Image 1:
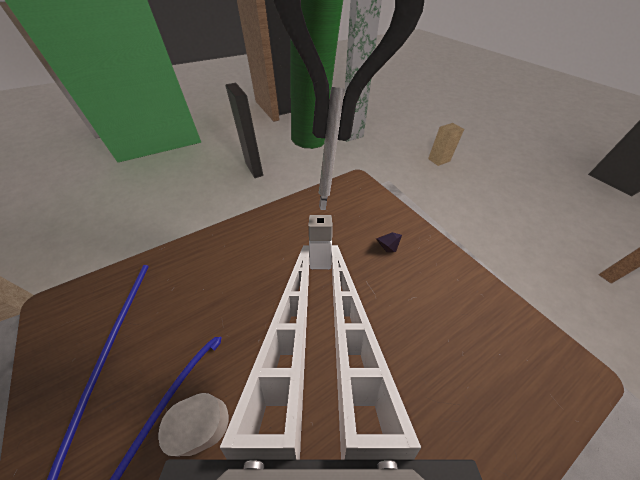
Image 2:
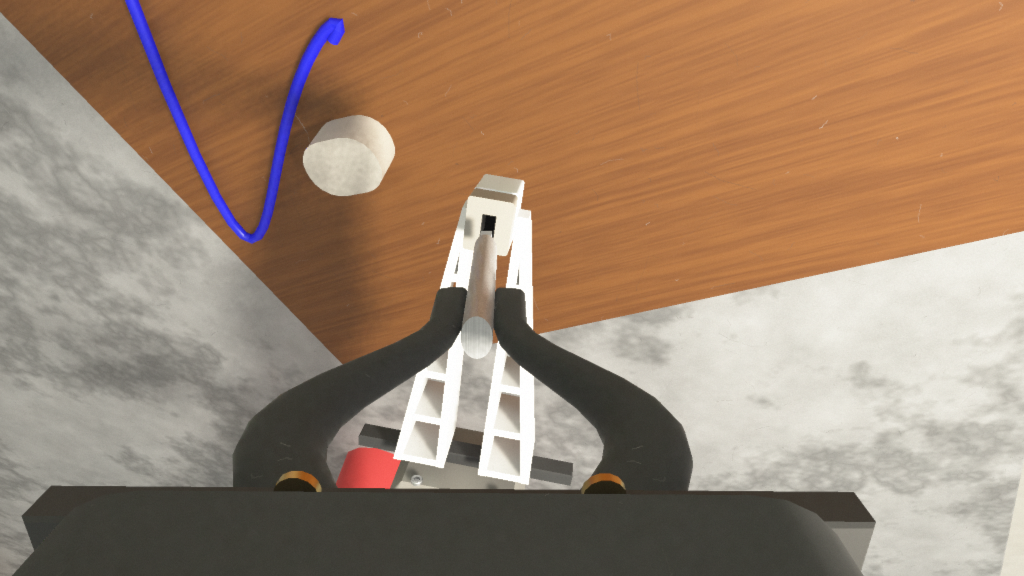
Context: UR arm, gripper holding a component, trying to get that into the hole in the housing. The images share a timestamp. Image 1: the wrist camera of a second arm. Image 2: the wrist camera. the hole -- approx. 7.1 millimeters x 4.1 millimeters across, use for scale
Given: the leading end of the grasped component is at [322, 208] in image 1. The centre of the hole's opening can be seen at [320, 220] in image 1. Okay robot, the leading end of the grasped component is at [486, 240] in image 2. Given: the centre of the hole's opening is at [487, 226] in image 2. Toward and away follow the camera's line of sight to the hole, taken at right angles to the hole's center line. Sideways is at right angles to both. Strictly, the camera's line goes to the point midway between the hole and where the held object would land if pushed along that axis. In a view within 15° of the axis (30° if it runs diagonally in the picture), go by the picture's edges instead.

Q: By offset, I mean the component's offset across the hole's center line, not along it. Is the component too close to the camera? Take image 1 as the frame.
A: Yes.

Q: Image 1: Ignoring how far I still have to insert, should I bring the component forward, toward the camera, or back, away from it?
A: I should bring it back.

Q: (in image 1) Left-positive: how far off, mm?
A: -1.1 mm

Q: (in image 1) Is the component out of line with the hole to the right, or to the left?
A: right

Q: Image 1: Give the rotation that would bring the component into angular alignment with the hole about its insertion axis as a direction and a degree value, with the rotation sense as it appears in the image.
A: clockwise 7.4 deg

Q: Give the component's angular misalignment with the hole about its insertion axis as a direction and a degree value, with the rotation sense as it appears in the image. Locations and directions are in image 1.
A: anticlockwise 7.4 deg

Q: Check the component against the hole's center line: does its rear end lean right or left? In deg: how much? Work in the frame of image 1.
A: 6.8° right

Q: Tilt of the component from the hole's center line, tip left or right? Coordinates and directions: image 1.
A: left
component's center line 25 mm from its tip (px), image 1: [327, 166]
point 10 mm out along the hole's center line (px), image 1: [320, 205]
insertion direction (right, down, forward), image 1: [0.00, 0.88, 0.48]
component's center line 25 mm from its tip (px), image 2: [483, 270]
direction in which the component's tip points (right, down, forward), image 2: [-0.01, -0.39, 0.92]
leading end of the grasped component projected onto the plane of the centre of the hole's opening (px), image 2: [490, 231]
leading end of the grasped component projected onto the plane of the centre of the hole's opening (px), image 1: [322, 221]

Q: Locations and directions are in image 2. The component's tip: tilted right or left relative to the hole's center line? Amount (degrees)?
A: 6.2° left

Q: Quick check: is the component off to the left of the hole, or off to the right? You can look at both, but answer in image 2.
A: It's off to the right.

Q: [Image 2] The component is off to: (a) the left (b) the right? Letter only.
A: b

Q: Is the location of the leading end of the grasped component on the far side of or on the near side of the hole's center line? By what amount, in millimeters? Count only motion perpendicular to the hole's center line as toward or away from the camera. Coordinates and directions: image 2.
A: 1.1 mm to the far side

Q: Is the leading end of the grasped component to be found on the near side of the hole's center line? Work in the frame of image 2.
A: no
